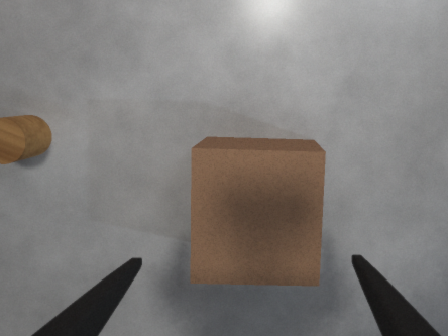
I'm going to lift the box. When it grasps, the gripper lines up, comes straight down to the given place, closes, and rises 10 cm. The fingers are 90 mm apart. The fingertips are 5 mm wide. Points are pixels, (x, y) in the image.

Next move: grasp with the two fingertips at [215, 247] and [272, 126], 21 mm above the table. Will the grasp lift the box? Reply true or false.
false
